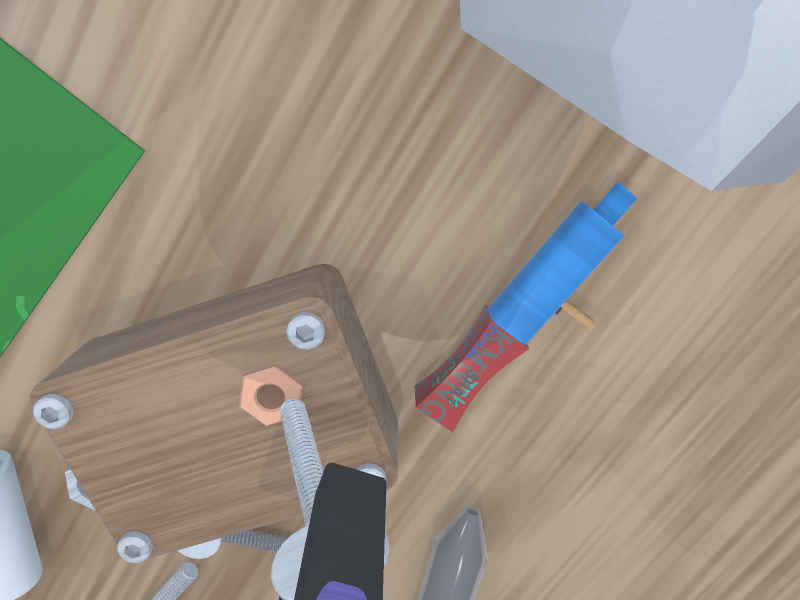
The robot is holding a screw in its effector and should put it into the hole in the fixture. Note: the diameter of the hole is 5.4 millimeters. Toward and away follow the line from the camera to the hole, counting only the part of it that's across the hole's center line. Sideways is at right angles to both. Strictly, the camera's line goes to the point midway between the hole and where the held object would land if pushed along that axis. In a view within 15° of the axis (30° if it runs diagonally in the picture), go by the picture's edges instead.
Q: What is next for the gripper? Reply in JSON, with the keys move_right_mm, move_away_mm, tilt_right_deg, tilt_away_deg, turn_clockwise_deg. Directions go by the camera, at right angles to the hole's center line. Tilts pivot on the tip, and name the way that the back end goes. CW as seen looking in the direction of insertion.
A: {"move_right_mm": -4.7, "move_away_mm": -0.1, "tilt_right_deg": -20, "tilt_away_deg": -3, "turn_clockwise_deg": 0}
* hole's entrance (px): [270, 397]
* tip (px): [292, 408]
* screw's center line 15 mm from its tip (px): [306, 463]
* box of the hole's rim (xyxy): [256, 385, 284, 410]
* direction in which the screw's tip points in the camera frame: [-0.30, -0.48, 0.82]
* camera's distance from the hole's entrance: 12.4 cm

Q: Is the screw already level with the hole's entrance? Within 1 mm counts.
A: yes
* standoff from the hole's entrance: 1 mm
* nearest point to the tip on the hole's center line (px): [269, 400]
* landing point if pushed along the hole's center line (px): [293, 406]
